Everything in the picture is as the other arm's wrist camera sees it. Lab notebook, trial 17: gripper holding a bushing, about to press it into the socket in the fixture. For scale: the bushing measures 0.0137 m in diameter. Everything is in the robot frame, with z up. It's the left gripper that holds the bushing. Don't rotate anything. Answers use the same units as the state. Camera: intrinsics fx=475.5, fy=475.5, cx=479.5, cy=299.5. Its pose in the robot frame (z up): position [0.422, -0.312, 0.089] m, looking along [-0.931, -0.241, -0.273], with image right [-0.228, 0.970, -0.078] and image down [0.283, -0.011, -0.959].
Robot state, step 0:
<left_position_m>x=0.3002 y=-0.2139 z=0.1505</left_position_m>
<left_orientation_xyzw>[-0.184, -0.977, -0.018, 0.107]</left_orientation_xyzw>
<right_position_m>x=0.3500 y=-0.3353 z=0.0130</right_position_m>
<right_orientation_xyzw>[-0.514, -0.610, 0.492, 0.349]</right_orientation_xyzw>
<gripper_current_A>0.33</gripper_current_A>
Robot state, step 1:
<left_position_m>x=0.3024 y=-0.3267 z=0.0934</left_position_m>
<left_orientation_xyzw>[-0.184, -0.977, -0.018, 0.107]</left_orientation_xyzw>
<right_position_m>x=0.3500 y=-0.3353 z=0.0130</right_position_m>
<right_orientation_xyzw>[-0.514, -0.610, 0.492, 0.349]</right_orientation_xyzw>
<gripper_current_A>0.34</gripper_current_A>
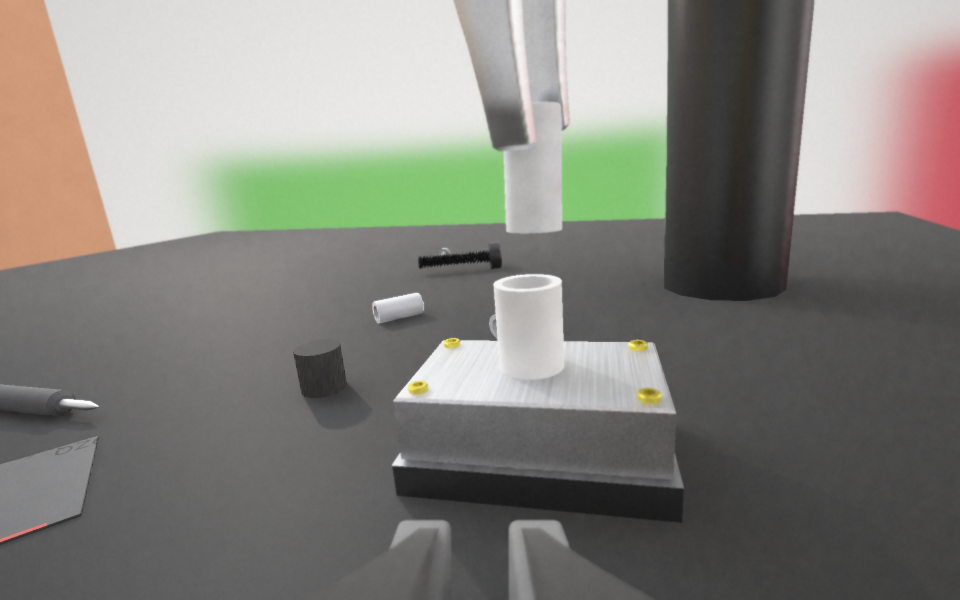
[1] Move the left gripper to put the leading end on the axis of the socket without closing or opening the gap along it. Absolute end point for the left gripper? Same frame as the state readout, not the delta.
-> x=0.2901 y=-0.3309 z=0.0934
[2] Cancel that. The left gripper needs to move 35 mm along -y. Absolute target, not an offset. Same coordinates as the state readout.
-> x=0.3024 y=-0.3617 z=0.0934
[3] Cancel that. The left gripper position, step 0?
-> x=0.3002 y=-0.2139 z=0.1505
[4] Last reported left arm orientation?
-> [-0.184, -0.977, -0.018, 0.107]
